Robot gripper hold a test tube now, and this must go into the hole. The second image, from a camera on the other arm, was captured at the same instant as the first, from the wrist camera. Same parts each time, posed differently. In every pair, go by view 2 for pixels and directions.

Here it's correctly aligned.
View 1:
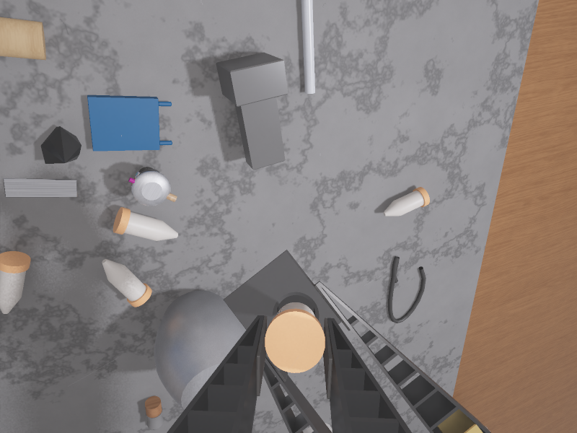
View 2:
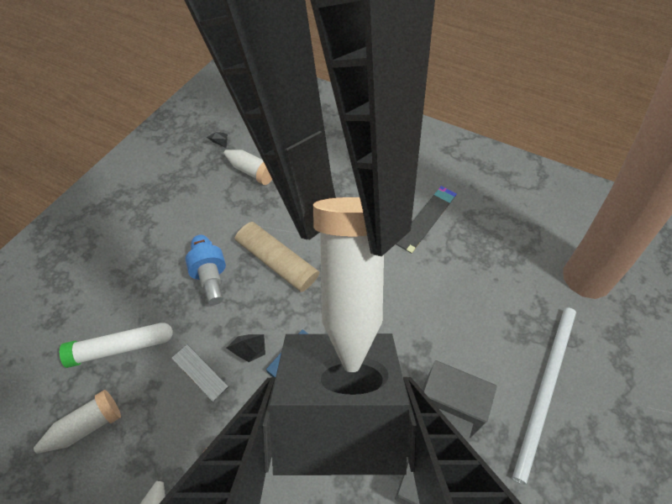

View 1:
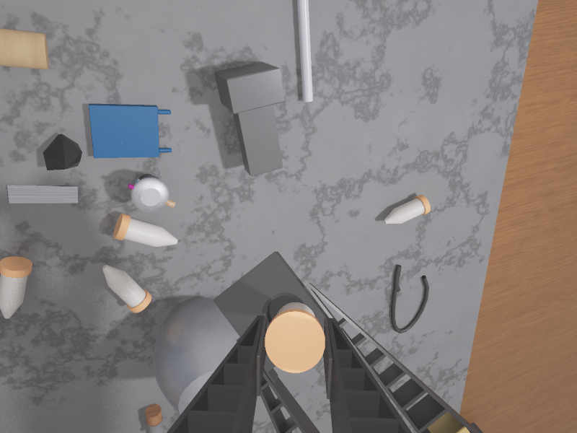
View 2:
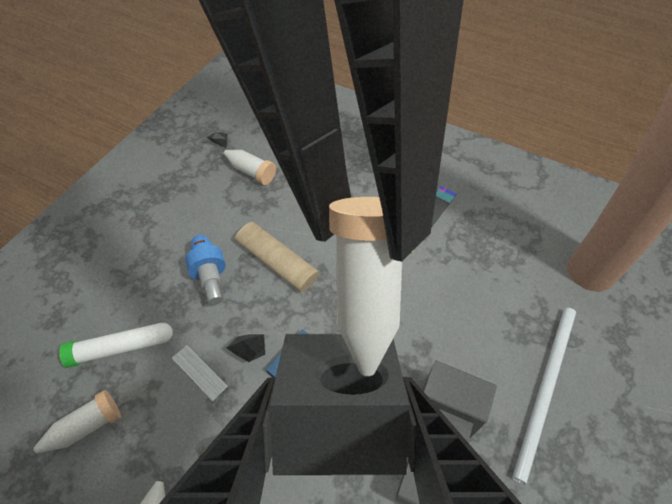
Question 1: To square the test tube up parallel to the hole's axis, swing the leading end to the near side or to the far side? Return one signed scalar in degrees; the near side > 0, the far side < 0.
2

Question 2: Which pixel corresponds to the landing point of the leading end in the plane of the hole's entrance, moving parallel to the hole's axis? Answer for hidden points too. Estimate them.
[367, 379]

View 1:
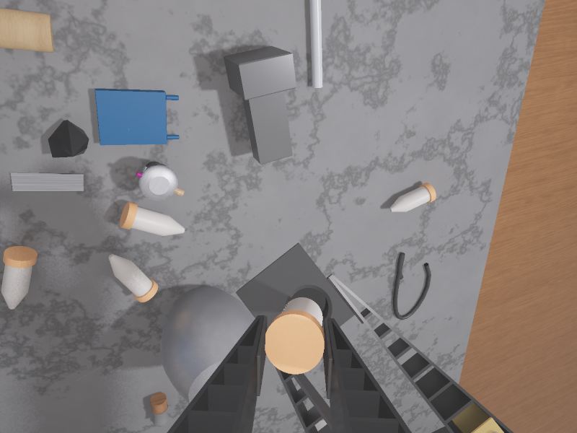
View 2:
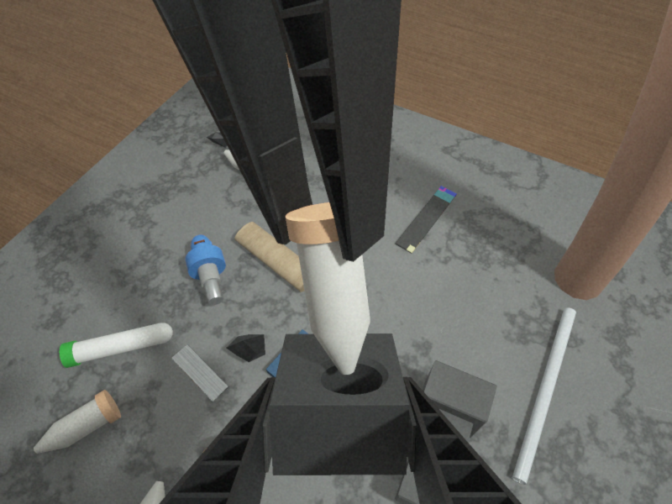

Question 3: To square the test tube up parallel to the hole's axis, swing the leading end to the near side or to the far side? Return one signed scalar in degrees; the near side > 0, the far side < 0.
1

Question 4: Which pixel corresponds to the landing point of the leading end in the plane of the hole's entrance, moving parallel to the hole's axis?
[347, 371]
